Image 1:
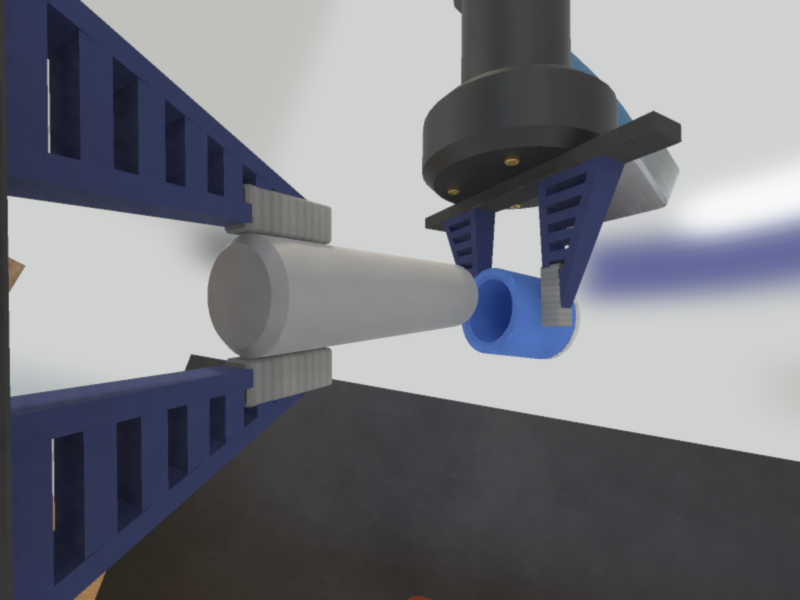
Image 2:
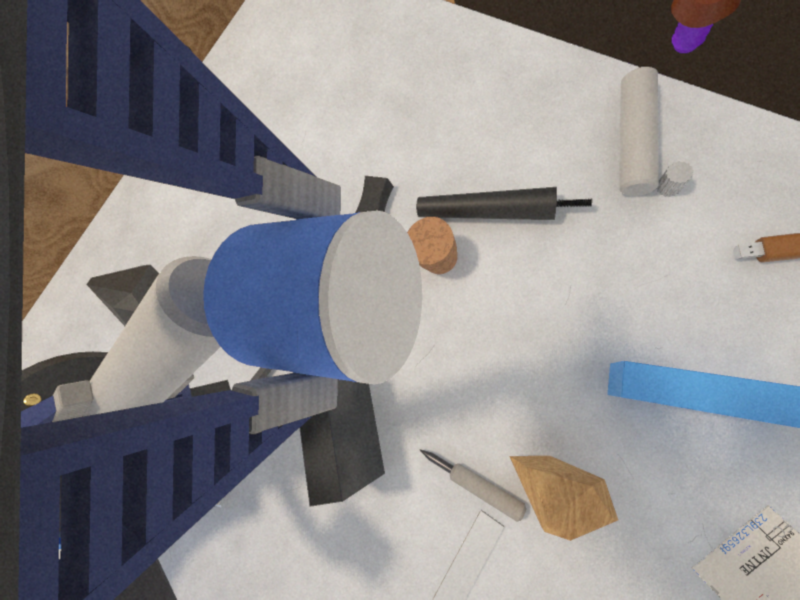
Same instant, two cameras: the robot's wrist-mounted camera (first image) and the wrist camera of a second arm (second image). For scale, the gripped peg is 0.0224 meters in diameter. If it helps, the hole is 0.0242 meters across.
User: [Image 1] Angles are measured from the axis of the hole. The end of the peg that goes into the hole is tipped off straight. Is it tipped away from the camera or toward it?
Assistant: away

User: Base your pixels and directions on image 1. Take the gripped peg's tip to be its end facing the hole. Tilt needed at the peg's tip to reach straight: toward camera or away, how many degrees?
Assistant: Toward, 30.3°

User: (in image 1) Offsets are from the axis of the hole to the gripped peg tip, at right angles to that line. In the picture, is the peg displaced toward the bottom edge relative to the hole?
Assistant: No

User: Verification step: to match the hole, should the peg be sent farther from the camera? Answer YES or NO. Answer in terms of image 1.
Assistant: NO

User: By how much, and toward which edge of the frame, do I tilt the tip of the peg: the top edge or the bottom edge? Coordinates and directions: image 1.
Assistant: 4.9° toward the bottom edge
